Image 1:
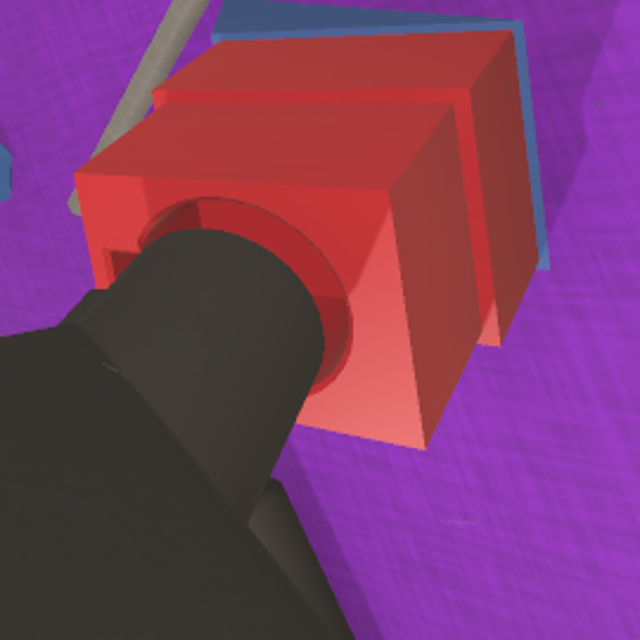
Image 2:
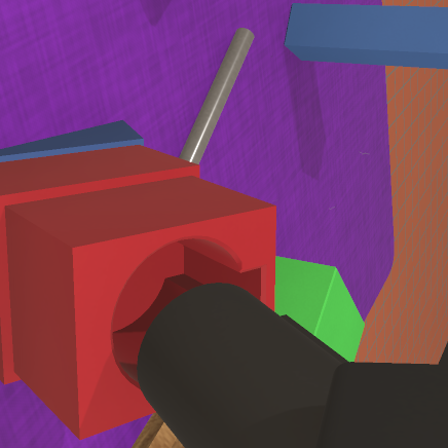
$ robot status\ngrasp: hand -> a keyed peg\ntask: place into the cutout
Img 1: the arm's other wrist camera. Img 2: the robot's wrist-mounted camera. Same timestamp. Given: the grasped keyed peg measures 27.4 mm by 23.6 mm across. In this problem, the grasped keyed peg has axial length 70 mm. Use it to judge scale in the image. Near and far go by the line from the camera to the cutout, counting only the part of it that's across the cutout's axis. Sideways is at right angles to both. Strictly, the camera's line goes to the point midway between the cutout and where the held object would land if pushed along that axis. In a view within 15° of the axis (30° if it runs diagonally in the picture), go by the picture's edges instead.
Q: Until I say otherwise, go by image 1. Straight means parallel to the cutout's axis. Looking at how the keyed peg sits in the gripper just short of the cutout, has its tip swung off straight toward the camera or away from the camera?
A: Its tip has swung 6.7° away from the camera.
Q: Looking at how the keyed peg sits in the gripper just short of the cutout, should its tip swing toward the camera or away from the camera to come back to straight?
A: Its tip should swing 6.7° toward the camera.
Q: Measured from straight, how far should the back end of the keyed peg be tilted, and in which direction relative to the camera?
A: 6.7°, away from the camera
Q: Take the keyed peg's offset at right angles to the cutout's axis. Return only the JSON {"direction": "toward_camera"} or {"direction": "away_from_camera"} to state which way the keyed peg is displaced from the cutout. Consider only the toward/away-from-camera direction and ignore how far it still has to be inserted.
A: {"direction": "toward_camera"}
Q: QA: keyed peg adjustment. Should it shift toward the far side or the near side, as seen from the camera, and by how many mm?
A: Far side, 3.0 mm
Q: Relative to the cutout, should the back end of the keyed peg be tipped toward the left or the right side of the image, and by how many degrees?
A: Toward the left side, 3.2 degrees
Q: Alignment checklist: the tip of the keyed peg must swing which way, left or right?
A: right
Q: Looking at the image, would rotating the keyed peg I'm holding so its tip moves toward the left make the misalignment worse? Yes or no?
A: Yes
